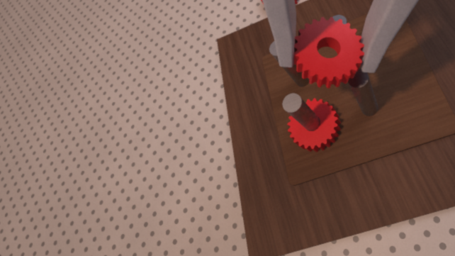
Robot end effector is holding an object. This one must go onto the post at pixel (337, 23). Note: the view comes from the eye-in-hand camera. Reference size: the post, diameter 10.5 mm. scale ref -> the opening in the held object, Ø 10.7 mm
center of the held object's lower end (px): (326, 56)
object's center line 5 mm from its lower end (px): (327, 51)
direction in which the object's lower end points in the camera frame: [-0.03, 0.35, 0.94]
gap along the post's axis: 14.3 mm
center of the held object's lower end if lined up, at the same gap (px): (331, 7)
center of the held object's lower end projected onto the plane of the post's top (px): (333, 69)
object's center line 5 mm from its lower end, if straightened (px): (324, 51)
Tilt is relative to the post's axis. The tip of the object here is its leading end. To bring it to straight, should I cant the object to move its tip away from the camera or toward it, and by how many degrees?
Tip toward the camera, 9°
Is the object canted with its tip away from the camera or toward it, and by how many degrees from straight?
Tip away from the camera, 9°
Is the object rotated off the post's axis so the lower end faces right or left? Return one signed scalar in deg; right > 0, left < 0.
-18
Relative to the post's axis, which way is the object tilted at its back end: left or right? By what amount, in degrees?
18° right
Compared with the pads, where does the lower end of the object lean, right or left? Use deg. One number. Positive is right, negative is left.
0
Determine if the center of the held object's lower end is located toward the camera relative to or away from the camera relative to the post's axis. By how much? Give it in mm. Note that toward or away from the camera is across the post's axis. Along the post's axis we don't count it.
25.7 mm toward
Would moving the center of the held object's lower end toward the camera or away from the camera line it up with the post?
away
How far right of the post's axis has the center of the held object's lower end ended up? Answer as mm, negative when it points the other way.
-11.7
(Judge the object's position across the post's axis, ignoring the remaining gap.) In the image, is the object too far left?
Yes
